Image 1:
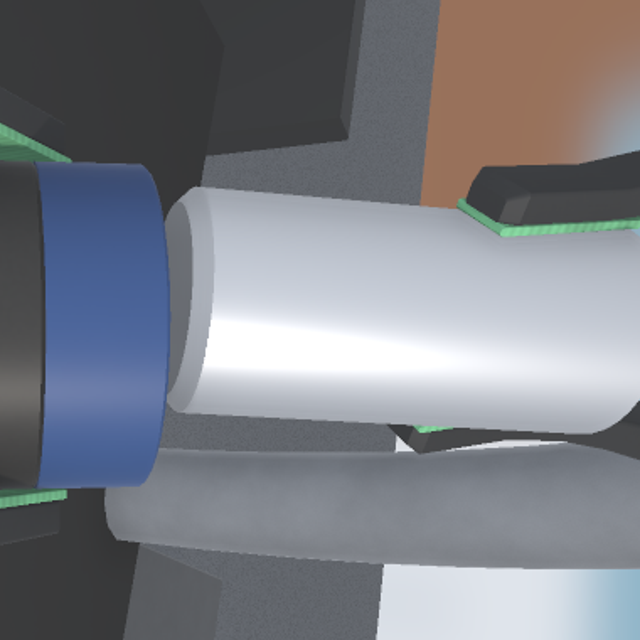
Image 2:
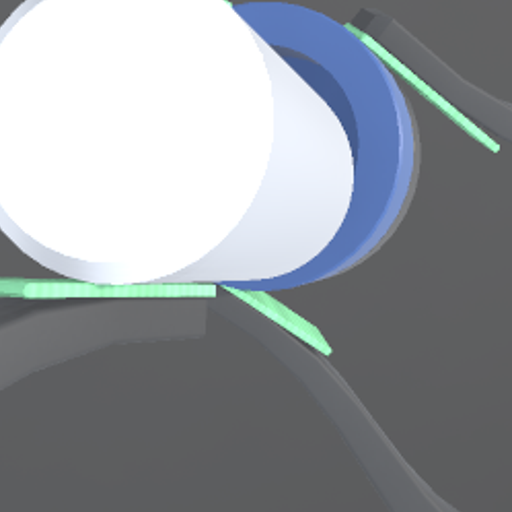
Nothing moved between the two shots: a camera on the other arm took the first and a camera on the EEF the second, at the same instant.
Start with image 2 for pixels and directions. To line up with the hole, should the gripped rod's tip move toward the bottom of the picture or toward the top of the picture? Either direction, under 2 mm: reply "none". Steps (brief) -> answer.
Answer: Tip at (253, 176), hole at (257, 146)
Gap along the axis ≈ 3.8 mm
Pushed straight in, it lands at (259, 177)
Its miss has a component of 31.7 px toward the bottom of the picture
Scale that way ≈ 6.96 px/mm
Offset = 31.7 / 6.96 = 4.6 mm
Answer: Up
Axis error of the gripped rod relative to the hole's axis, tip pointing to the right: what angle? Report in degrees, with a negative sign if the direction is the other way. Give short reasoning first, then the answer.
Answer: Tip at (253, 176)
50 mm back along its center line: (144, 133)
If it were straight, that would be at (123, 157)
The difference has a component of 20.4 px to the right
At about 9.66 px/mm, that's 20.4 / 9.66 = 2.1 mm
Its back end leans asin(2.1 / 50) = 2° that way, so its tip points to the left
Answer: -2
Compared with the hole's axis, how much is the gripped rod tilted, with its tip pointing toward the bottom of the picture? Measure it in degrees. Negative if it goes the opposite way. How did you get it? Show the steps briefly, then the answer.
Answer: Tip at (253, 176)
50 mm back along its center line: (144, 133)
If it were straight, that would be at (123, 157)
The difference has a component of 23.5 px toward the top of the picture
At about 10.34 px/mm, that's 23.5 / 10.34 = 2.3 mm
Its back end leans asin(2.3 / 50) = 3° that way, so its tip points toward the bottom of the picture
Answer: 3
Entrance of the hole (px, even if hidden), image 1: (136, 327)
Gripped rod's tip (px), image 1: (169, 299)
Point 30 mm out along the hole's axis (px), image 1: (353, 328)
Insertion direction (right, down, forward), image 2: [0.27, 0.00, 0.96]
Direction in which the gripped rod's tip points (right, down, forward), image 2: [0.23, 0.04, 0.97]
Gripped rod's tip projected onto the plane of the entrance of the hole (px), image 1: (140, 299)
